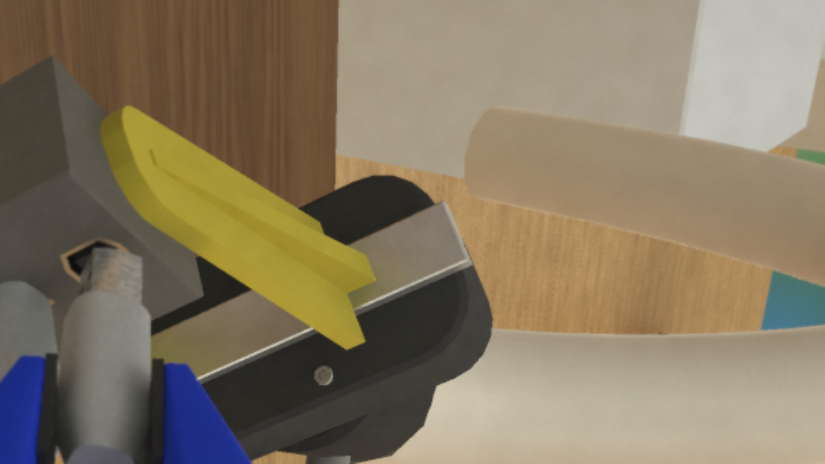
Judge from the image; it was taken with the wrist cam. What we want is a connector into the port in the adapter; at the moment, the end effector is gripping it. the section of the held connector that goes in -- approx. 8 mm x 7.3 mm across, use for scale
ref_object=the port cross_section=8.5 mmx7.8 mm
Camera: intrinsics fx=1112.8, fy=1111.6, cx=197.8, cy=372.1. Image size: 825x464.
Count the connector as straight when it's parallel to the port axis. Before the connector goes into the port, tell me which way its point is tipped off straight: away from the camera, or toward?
Away

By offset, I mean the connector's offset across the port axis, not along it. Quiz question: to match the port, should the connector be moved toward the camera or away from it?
Away from it

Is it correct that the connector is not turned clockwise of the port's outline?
Yes

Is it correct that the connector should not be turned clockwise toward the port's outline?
No

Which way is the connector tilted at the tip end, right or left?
Right

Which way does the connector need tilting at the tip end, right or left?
Left

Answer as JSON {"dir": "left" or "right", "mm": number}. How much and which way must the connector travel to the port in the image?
{"dir": "left", "mm": 1.9}
